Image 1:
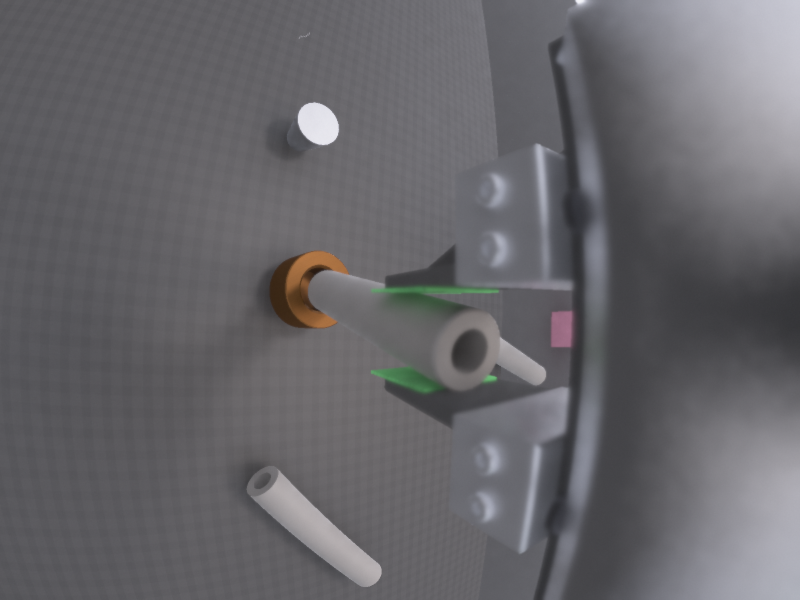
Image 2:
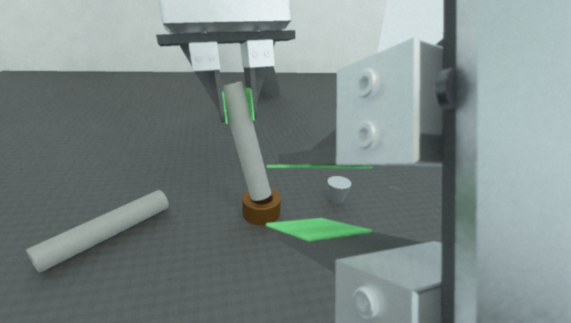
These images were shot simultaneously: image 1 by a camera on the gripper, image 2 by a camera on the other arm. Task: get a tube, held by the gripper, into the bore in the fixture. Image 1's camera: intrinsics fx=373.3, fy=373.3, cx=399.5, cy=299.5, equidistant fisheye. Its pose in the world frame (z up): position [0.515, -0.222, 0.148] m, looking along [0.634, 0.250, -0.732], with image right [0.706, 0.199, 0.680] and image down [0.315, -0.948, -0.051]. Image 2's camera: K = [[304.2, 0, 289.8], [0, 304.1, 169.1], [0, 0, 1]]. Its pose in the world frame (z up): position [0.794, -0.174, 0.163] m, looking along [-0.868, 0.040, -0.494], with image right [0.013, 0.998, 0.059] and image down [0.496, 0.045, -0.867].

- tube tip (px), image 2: [261, 195]
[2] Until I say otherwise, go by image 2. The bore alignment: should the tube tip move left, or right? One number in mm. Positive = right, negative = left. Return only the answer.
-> 0.5
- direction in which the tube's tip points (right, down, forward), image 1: [-0.47, -0.15, 0.87]
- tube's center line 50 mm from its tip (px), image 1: [380, 313]
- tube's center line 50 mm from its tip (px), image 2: [245, 137]
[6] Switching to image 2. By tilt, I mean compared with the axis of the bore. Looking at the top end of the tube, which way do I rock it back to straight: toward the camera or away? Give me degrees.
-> Toward the camera, 11°
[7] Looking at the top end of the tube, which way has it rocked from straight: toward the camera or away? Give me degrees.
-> Away from the camera, 11°
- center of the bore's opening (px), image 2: [261, 197]
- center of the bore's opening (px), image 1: [321, 289]
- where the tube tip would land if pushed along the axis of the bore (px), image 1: [324, 291]
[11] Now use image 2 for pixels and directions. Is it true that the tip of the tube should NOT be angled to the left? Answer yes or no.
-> no
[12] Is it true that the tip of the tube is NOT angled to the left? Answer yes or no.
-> yes
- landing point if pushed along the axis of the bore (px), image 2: [261, 198]
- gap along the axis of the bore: 2.8 mm
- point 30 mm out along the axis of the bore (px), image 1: [365, 282]
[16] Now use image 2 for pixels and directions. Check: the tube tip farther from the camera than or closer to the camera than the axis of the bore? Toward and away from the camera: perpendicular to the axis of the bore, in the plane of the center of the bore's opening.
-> closer
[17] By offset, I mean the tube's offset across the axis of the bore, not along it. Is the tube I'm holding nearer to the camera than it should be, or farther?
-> It's nearer than it should be.
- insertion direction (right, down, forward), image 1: [-0.68, 0.05, 0.73]
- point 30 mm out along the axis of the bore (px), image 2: [262, 165]
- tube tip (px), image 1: [327, 291]
